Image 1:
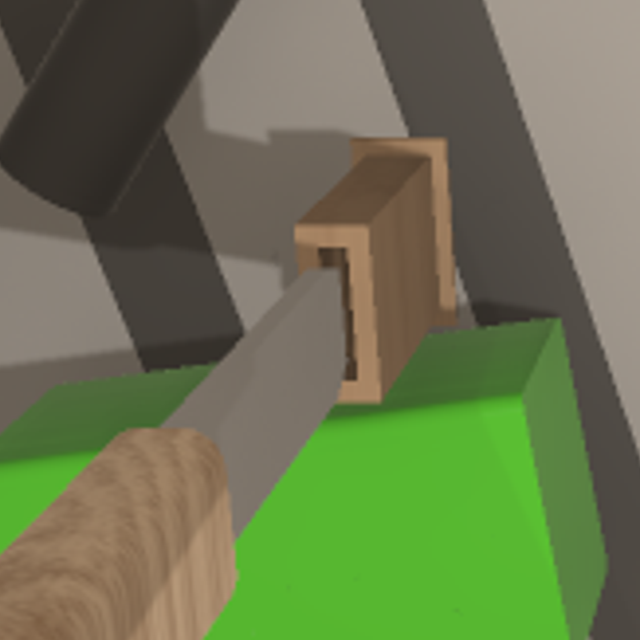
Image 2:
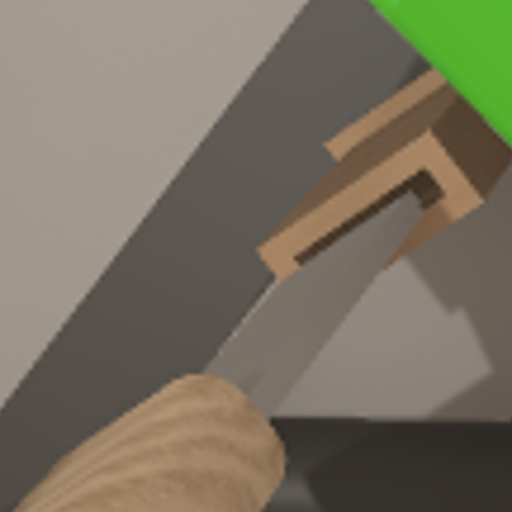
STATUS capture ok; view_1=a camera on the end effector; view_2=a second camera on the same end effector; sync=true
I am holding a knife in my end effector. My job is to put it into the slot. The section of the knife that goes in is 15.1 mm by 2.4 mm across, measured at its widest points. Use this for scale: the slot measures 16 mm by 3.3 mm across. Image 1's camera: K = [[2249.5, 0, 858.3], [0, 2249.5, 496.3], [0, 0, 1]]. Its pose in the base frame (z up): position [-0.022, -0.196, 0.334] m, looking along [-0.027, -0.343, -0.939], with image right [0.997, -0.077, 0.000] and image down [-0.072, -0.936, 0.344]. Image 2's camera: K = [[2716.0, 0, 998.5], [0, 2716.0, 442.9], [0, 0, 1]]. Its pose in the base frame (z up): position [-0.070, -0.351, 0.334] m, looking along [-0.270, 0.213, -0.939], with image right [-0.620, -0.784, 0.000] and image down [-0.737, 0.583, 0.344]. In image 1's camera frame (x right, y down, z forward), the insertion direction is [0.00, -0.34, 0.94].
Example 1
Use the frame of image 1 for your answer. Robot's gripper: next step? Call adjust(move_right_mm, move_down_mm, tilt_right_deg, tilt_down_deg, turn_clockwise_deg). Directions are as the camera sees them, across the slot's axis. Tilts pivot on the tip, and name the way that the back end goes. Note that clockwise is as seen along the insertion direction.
adjust(0.0, 0.0, 0, 0, 0)
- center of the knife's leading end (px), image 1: x=338, y=315
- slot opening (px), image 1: x=338, y=315
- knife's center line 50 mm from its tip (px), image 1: x=223, y=457
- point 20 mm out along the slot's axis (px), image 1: x=297, y=365
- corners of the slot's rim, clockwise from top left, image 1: x=318, y=247, x=347, y=247, x=358, y=381, x=329, y=381
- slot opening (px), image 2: x=369, y=226
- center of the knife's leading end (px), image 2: x=369, y=226
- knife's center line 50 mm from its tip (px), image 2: x=230, y=397
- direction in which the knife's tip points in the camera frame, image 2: [0.00, -0.34, 0.94]
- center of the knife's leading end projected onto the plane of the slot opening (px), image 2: x=369, y=226
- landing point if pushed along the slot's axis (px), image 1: x=338, y=315
